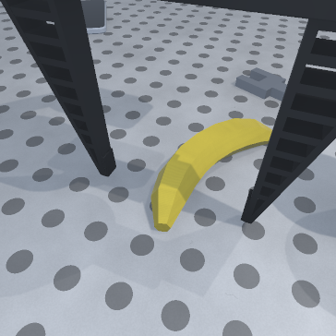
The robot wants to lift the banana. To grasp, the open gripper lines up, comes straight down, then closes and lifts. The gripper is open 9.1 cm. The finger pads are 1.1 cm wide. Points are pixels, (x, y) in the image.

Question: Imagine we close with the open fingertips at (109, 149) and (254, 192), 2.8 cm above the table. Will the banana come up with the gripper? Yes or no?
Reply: No
